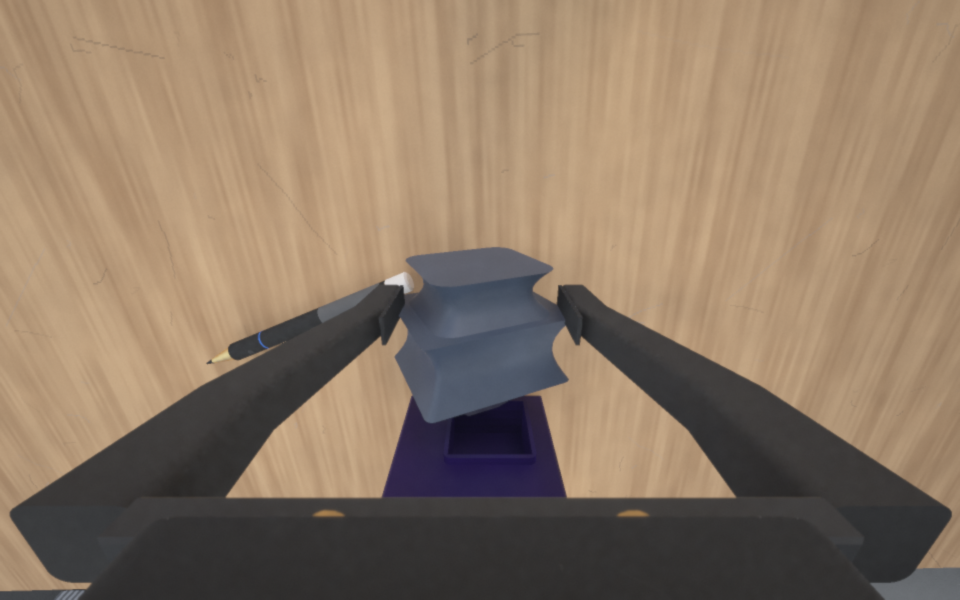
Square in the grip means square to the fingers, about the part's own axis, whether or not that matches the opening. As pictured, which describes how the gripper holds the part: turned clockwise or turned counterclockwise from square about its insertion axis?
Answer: It's held turned counterclockwise from square.

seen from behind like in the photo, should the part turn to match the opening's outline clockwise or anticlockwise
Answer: clockwise

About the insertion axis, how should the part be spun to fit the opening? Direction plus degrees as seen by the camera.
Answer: CW 25°

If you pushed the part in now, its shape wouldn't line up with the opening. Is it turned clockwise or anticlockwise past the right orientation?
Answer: It's turned anticlockwise past it.

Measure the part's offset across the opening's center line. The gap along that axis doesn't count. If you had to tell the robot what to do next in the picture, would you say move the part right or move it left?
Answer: I'd say move it right.

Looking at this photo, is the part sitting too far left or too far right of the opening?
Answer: It's sitting too far left.

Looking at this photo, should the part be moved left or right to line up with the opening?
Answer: It should be moved right.

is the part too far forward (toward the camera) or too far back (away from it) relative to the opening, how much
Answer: too far back, 12.7 mm
